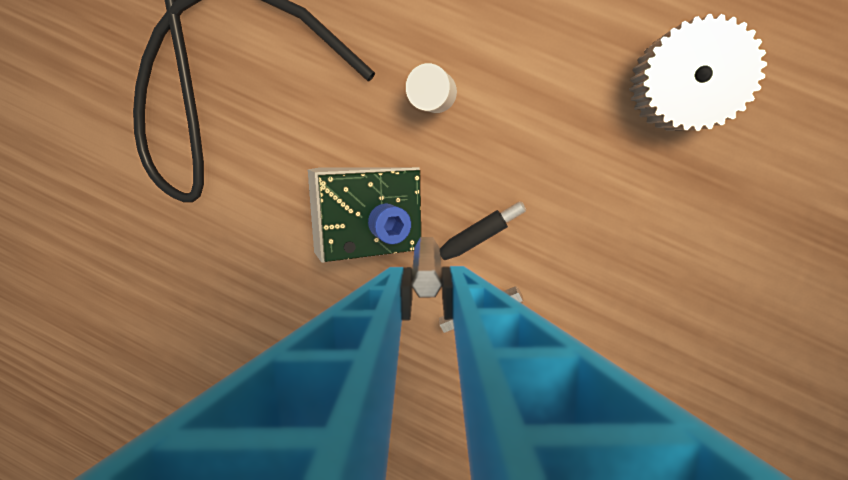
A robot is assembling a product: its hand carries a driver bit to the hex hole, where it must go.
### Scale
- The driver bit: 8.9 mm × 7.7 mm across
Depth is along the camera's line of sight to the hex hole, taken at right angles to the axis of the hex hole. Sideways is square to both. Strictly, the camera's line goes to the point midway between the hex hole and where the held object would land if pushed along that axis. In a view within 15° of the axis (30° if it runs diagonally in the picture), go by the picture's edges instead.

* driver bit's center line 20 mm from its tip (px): [426, 262]
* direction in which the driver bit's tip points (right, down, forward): [0.01, -0.23, 0.97]
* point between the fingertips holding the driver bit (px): [427, 281]
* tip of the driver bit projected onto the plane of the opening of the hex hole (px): [396, 230]
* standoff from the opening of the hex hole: 33 mm
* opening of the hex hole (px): [393, 225]
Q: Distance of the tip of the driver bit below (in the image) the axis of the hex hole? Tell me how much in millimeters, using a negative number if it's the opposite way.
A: 1
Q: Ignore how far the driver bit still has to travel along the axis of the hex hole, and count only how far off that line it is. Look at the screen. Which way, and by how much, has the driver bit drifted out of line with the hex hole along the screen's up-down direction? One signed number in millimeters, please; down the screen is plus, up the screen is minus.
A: +1 mm
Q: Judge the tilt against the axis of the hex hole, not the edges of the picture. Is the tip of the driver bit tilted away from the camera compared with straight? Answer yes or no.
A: yes
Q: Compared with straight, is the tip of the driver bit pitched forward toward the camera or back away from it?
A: The tip is pitched back away from the camera.
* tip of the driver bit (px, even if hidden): [426, 246]
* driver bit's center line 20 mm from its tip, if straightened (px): [451, 260]
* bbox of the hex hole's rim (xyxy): [384, 216, 403, 235]
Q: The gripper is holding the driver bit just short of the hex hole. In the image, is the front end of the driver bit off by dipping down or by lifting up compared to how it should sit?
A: up
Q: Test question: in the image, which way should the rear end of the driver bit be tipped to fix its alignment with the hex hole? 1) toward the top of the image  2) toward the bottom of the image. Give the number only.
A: 1
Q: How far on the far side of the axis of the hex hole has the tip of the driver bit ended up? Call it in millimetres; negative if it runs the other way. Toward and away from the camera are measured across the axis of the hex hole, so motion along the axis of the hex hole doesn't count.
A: 2
